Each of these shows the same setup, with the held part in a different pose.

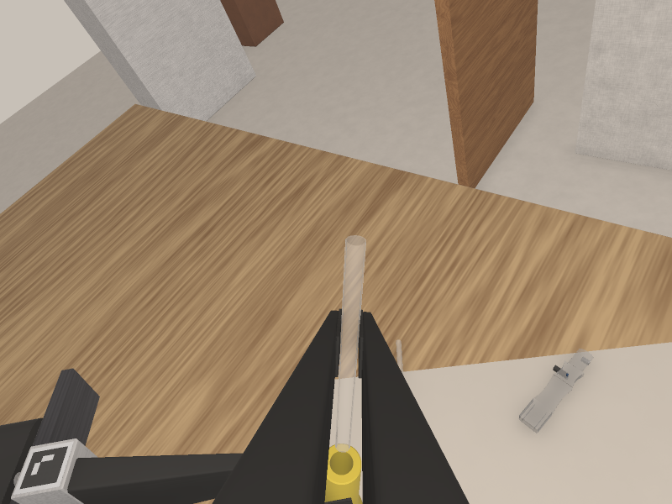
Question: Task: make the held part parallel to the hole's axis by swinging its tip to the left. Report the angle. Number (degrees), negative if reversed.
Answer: -1.3
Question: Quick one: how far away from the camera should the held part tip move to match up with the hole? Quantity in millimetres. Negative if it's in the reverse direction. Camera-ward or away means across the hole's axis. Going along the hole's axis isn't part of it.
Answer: -3.6
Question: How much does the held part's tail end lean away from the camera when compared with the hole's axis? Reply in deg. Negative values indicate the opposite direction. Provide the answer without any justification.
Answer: 10.6
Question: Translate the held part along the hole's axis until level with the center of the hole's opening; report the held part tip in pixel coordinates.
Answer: [342, 451]

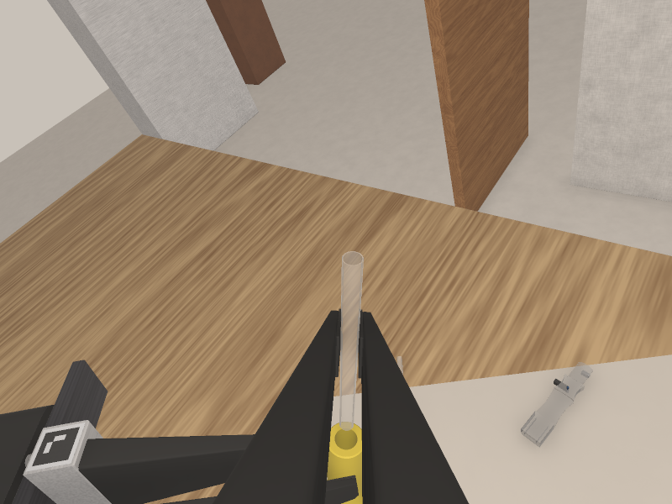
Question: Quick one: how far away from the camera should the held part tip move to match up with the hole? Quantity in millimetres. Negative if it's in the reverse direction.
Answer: -4.5
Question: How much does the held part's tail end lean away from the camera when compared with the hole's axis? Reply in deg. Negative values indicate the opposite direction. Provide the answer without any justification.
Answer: -4.4
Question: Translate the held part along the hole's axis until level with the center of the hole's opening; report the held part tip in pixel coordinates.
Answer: [346, 426]

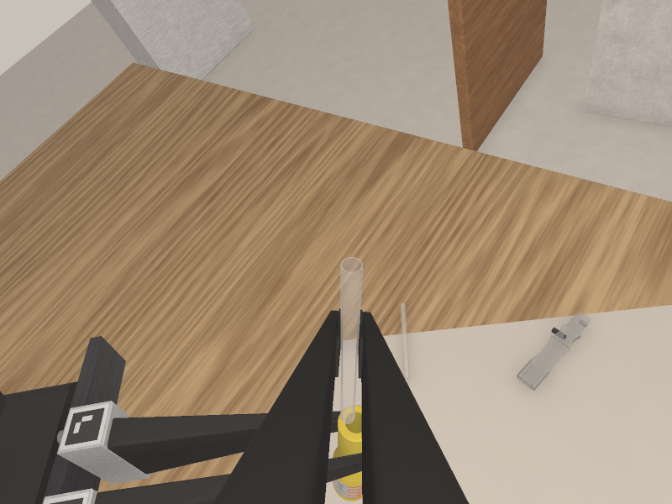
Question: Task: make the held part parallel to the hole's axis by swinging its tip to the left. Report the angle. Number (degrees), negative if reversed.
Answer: 0.4
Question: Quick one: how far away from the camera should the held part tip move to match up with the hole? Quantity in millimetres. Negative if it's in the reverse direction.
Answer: 0.7
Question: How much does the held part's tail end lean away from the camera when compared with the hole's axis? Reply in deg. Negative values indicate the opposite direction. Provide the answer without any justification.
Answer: 2.1
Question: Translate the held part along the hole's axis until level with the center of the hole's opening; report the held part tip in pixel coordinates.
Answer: [347, 423]
